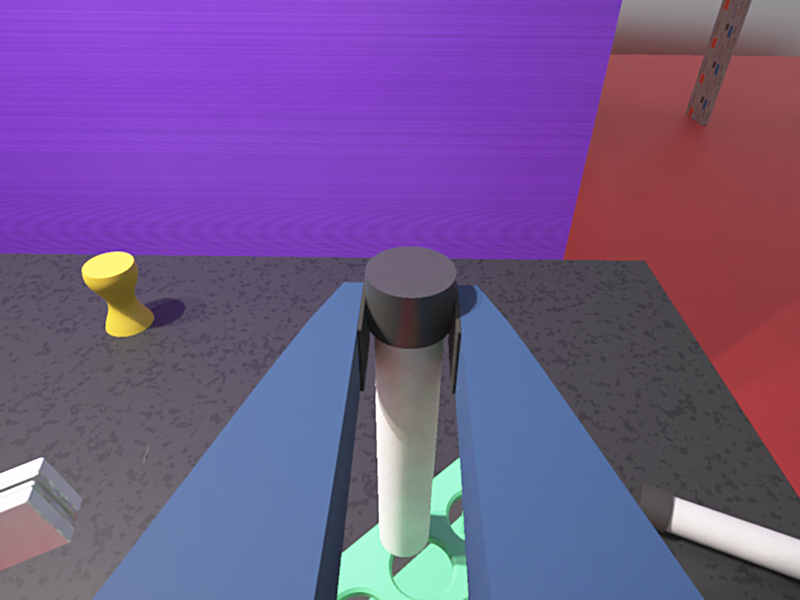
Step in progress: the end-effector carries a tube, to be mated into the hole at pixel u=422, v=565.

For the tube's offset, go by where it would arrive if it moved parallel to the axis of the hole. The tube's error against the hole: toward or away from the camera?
Away
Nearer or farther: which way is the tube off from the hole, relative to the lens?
Farther
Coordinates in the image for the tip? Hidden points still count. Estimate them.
[404, 534]
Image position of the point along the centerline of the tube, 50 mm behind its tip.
[406, 436]
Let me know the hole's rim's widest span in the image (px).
63 px
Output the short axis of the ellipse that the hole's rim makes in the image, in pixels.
61 px
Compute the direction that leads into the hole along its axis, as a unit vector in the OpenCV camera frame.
[-0.01, 0.80, 0.61]
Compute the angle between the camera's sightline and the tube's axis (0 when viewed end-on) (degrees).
29°
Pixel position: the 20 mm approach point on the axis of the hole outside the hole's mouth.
[425, 531]
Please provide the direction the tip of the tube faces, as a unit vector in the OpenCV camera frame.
[-0.01, 0.80, 0.61]
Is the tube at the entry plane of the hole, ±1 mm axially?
Yes
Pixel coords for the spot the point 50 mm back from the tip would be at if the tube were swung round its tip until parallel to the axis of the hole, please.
[406, 436]
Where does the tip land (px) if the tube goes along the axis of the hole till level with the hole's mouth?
[404, 534]
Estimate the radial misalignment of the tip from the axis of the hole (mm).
11.6 mm
